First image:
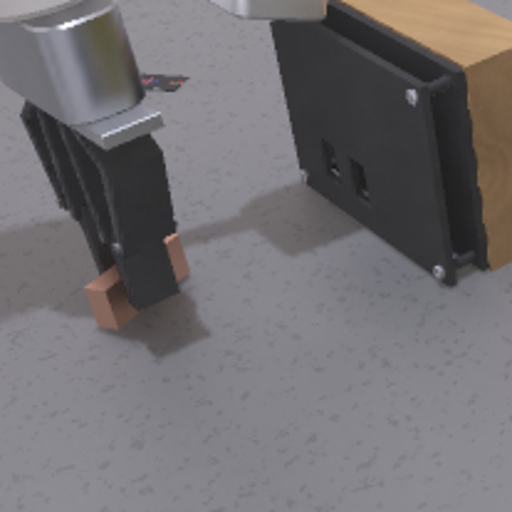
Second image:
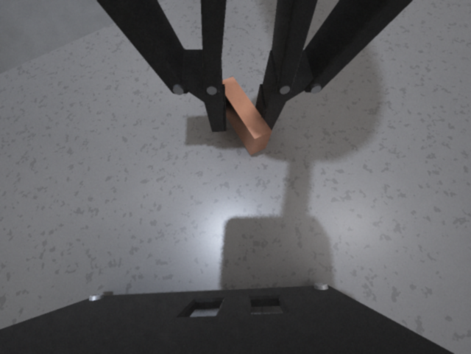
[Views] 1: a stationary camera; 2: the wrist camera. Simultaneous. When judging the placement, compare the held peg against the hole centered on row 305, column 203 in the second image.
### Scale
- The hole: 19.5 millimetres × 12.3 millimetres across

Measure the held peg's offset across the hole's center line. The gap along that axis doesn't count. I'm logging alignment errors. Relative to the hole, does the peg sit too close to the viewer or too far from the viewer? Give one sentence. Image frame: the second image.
It sits too far from the viewer.

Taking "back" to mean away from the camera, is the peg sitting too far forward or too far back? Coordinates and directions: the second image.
too far back

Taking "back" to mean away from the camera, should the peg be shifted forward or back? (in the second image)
forward

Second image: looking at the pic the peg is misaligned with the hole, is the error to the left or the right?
to the right

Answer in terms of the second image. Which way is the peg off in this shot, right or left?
It's off to the right.

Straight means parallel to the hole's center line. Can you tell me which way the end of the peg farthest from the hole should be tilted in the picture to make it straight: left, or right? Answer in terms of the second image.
Right

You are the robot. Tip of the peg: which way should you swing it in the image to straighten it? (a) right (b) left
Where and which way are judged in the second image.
b

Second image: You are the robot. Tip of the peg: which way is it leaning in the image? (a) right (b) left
a
